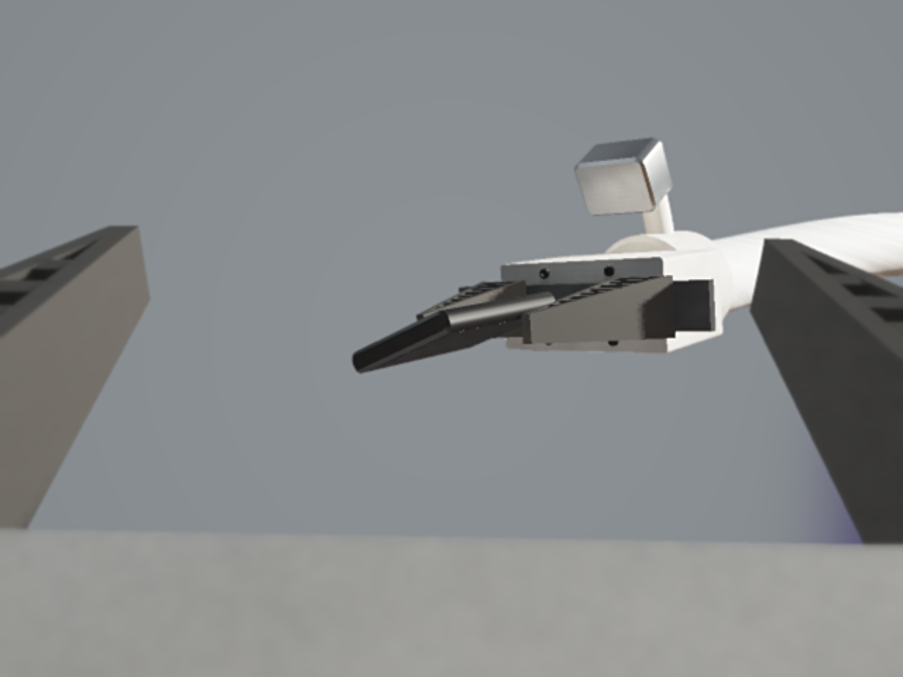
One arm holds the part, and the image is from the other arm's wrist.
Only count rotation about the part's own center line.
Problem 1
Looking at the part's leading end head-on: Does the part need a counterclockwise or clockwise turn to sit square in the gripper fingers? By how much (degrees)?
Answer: Clockwise, 20 degrees
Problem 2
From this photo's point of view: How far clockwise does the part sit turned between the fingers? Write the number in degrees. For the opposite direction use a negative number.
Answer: -20
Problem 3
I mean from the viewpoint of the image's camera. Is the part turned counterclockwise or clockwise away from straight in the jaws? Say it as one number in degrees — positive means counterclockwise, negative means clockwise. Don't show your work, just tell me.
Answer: 20
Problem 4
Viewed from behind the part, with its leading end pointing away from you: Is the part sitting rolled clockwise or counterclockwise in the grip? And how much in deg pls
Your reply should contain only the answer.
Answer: Clockwise, 20 degrees
